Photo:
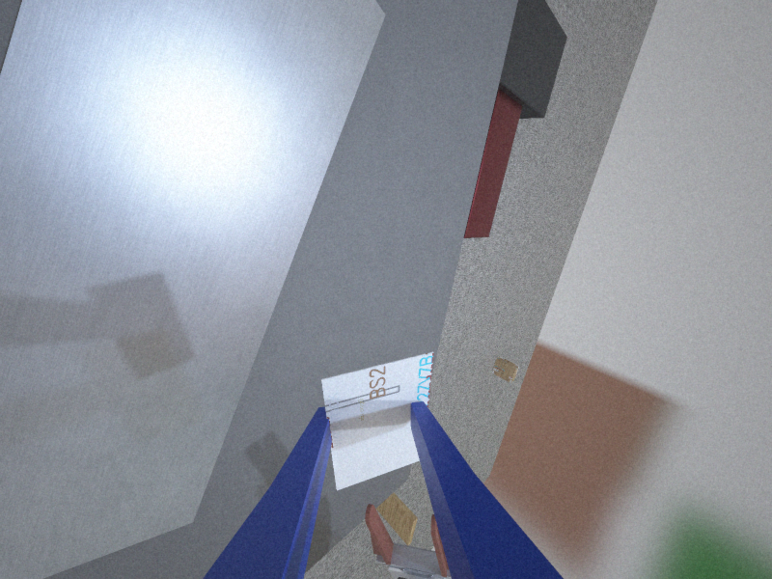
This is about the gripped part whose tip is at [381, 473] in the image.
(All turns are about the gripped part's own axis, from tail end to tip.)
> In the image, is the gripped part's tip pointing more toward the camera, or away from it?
Away

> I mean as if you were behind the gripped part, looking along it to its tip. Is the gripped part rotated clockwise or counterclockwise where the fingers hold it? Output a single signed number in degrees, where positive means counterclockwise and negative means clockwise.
16
